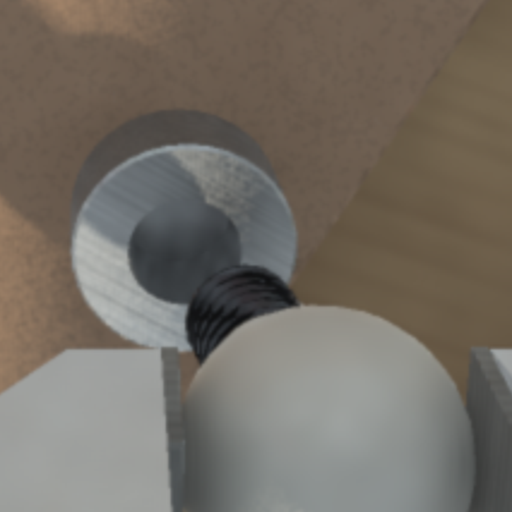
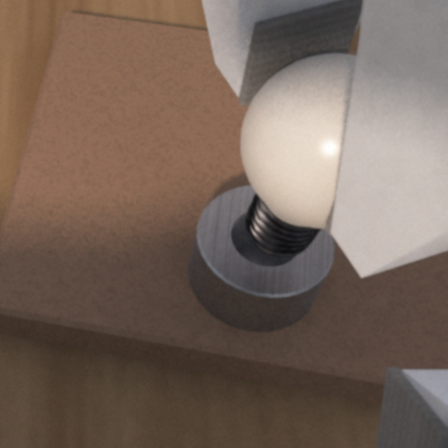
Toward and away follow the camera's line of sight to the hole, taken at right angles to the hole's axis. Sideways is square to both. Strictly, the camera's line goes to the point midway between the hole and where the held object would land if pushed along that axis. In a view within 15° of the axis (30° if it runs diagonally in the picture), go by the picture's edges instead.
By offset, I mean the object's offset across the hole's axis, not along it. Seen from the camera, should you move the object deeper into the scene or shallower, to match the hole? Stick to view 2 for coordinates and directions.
Deeper

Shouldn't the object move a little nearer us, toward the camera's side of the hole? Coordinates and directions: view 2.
No

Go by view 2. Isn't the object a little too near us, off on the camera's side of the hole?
Yes

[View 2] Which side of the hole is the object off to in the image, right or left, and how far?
Right, 1.4 mm

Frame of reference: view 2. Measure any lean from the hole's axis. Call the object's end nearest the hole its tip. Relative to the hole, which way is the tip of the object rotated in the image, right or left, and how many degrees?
Left, 6 degrees

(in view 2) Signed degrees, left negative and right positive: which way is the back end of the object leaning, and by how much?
+6°

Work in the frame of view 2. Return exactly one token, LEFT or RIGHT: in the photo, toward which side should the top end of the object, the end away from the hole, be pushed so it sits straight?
LEFT

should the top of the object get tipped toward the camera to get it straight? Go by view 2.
no

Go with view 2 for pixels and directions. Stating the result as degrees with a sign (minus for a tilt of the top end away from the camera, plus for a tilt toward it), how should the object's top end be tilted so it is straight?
-6°

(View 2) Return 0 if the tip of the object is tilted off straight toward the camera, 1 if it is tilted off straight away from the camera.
1
